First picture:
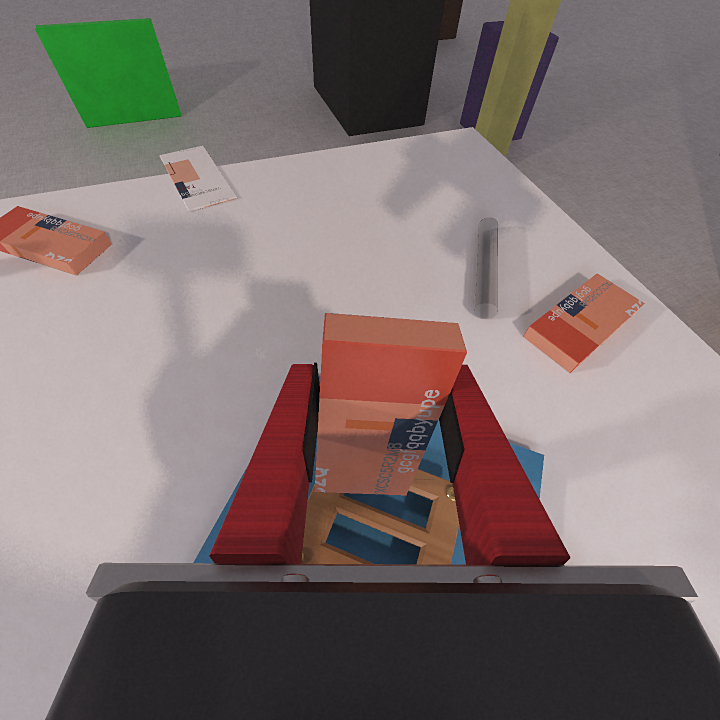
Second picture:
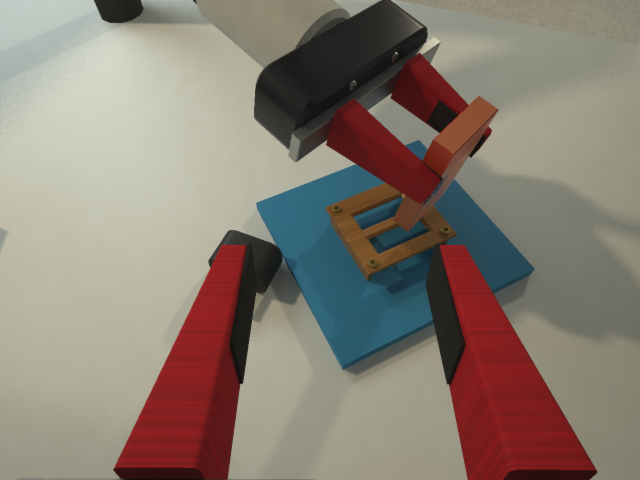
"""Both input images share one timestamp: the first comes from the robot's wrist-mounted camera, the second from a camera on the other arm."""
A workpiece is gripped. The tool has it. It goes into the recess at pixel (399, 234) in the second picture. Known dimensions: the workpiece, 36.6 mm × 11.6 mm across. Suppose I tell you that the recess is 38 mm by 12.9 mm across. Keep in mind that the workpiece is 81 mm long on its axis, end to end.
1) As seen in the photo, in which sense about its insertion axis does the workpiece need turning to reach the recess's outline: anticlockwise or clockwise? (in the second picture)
clockwise
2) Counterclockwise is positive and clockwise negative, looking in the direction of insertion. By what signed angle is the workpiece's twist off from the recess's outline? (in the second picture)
+21°
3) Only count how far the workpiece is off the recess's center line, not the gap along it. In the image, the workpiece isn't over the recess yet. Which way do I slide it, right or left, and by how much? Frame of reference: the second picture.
Left, 7.6 mm
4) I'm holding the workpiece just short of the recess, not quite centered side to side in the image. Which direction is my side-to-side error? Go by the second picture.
Rightward.
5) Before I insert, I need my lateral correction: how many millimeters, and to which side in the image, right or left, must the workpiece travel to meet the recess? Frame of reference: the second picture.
7.6 mm, left
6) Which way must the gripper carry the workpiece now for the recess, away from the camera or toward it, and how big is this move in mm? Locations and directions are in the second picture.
Toward the camera, 11.1 mm.
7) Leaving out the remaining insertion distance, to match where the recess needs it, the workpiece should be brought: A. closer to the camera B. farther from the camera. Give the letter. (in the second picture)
A
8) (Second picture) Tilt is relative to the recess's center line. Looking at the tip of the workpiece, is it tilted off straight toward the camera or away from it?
Away
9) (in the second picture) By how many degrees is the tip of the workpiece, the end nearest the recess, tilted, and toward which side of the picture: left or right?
8° to the left
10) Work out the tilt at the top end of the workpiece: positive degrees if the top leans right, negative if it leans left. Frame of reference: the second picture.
+8°
